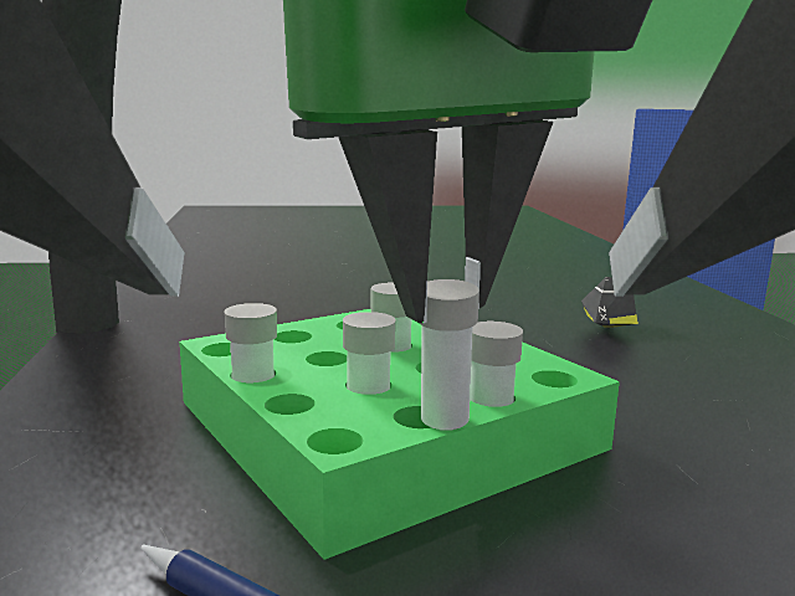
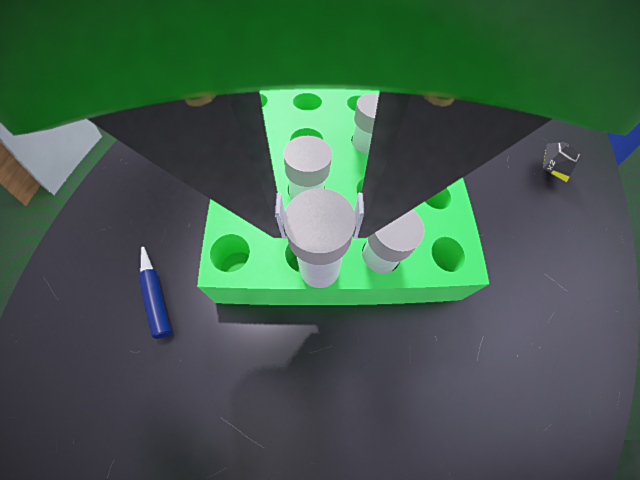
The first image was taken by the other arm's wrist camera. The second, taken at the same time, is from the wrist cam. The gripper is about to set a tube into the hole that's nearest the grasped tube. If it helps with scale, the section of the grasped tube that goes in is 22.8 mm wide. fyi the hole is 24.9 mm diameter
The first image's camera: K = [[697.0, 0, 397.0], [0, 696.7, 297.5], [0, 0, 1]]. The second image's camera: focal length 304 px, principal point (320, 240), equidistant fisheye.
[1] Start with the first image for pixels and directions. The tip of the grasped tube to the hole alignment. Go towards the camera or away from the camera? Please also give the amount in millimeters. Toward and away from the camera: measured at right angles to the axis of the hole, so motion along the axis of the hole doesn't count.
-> Away, 3 mm
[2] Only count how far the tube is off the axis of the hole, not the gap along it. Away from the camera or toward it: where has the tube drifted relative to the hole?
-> Toward it
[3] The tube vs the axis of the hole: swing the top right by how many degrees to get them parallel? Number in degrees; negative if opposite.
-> 1
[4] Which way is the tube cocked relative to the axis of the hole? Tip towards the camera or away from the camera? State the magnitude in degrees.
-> Away, 4°
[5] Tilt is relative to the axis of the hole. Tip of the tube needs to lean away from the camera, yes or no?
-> No
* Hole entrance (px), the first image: (419, 417)
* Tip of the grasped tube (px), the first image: (445, 419)
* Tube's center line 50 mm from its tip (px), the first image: (447, 321)
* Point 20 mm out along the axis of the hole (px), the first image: (420, 378)
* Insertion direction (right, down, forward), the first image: [-0.02, 0.96, 0.27]
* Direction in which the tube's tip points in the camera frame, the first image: [0.00, 0.94, 0.34]
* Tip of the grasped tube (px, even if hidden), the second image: (319, 269)
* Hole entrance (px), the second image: (306, 253)
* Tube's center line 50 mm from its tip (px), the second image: (319, 234)
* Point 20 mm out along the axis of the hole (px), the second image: (306, 239)
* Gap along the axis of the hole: 1 mm
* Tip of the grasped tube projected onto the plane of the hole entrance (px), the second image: (319, 269)
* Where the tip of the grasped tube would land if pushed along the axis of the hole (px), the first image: (444, 421)
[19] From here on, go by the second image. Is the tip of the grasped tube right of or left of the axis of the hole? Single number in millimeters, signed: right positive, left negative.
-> 9
